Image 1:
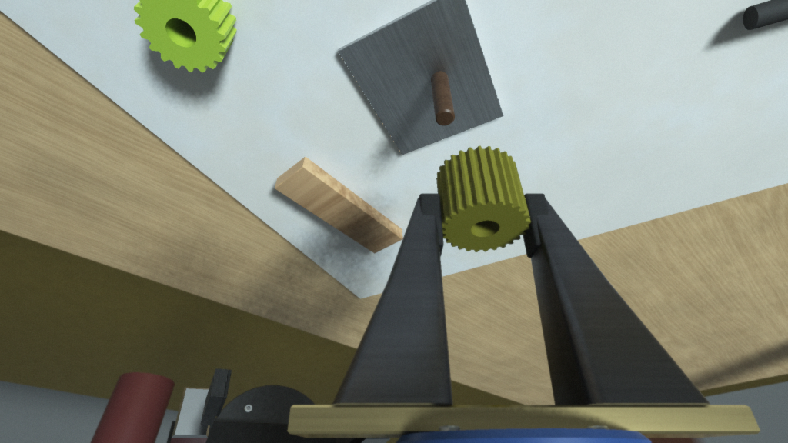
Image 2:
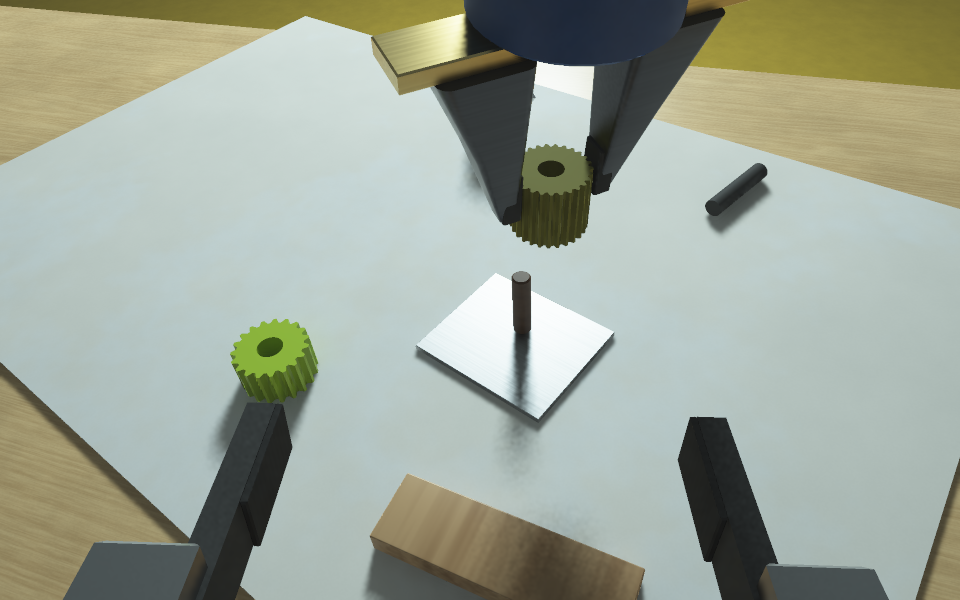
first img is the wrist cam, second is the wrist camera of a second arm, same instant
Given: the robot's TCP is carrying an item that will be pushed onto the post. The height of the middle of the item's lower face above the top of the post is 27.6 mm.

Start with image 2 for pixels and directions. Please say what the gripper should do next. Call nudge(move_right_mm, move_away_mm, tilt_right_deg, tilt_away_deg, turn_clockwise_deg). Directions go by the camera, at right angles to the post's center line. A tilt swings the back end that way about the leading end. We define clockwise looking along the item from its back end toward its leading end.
nudge(-10.5, 0.1, -2, 3, 0)
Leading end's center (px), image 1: (475, 175)
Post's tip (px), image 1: (445, 118)
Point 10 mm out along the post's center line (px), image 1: (447, 134)
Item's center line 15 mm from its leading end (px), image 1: (481, 207)
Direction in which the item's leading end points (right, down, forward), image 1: [0.00, -0.80, 0.59]
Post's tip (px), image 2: (521, 276)
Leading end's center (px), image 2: (548, 221)
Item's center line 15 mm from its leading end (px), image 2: (550, 189)
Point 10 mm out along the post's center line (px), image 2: (520, 257)
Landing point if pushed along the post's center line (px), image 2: (547, 276)
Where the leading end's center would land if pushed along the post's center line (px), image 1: (466, 128)
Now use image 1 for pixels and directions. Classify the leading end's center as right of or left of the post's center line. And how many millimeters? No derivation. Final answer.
7.7 mm right
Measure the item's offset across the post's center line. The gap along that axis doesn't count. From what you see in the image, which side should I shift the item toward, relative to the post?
The left
